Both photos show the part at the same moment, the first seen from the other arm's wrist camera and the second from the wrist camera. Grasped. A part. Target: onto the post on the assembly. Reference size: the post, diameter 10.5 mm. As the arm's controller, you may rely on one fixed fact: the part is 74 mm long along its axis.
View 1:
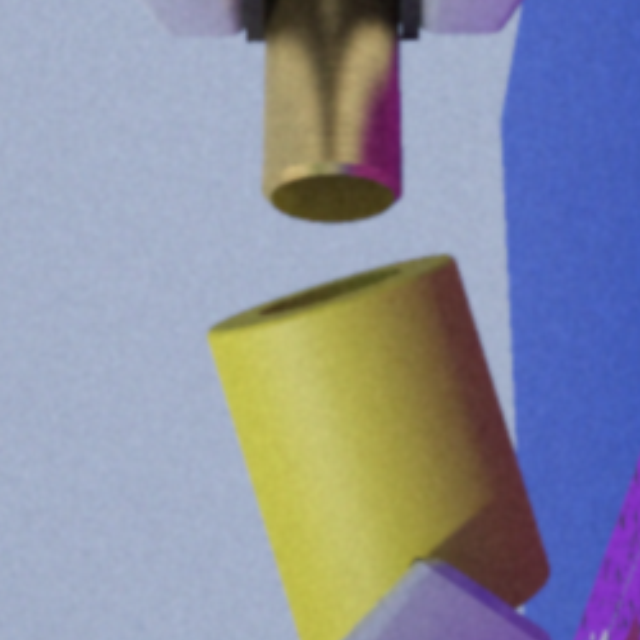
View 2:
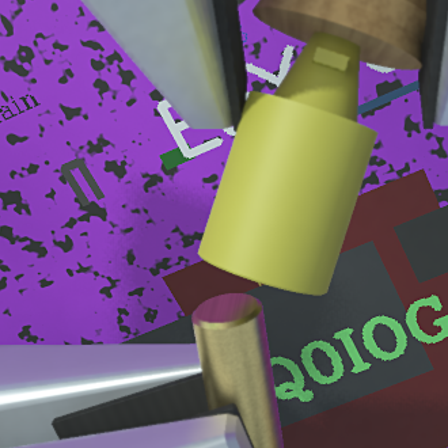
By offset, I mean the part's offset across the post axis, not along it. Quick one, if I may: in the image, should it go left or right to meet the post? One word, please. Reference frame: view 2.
left
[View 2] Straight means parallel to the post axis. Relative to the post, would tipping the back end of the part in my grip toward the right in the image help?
No
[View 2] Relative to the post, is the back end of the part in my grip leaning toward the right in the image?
Yes
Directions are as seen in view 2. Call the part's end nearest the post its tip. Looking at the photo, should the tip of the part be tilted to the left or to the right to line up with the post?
To the right.
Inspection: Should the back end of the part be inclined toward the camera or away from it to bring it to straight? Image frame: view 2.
The back end should be inclined 15° toward the camera.
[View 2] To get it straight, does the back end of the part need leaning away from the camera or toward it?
Toward the camera
